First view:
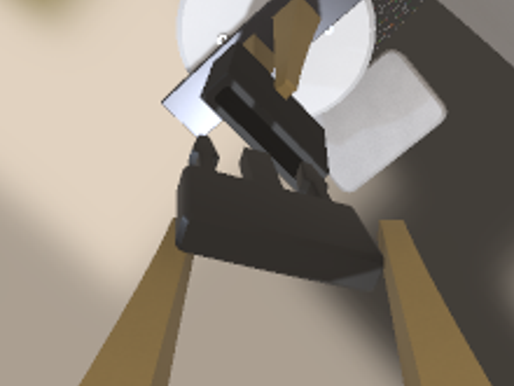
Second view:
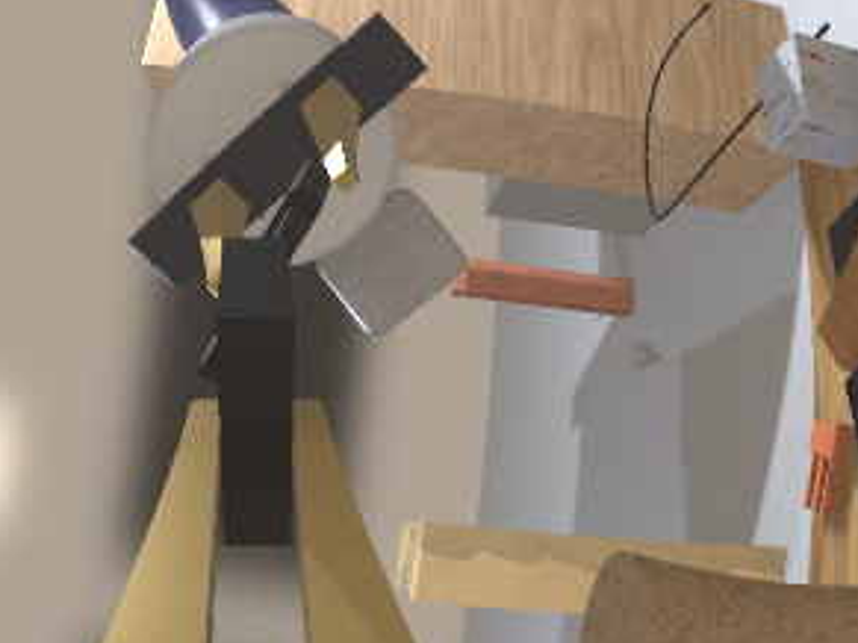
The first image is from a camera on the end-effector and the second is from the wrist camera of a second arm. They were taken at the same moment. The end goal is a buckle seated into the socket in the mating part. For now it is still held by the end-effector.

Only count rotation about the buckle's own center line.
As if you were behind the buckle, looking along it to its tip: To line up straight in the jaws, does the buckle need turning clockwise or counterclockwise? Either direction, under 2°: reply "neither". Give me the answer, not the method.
Counterclockwise
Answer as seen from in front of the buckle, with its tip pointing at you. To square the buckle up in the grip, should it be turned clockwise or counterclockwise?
Clockwise
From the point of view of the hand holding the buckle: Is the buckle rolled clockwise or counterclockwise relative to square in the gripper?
Clockwise
